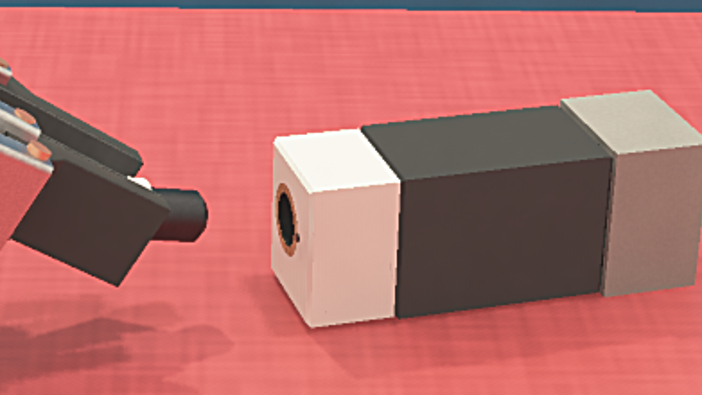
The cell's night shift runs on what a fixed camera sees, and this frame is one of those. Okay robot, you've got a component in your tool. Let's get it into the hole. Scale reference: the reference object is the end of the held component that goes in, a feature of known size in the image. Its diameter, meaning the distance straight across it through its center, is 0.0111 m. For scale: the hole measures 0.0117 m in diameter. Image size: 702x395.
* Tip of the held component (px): x=199, y=216
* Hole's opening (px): x=286, y=219
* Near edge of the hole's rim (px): x=293, y=218
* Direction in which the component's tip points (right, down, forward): [0.87, 0.07, 0.48]
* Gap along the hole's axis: 19 mm
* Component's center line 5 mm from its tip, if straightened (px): x=176, y=219
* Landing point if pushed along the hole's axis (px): x=286, y=206
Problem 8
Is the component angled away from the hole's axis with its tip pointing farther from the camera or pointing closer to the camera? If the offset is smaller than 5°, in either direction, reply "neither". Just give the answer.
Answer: Farther
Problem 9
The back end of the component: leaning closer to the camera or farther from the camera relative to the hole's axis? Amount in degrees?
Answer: Closer, 13°
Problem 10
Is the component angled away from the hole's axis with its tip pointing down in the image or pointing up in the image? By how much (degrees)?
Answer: Down, 9°
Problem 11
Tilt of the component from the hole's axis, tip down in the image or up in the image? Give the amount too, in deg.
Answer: Down, 9°
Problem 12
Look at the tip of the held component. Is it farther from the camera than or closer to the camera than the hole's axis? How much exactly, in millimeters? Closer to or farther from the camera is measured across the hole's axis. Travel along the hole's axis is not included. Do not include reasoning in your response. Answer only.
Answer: Closer, 1 mm
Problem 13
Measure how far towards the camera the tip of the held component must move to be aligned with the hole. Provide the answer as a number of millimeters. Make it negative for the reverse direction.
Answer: -1
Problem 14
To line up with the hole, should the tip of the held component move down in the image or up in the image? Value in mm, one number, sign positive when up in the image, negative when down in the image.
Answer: -3
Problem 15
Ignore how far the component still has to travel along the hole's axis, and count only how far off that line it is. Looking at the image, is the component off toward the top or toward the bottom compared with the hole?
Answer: It's off toward the top of the image.
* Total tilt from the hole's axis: 16°
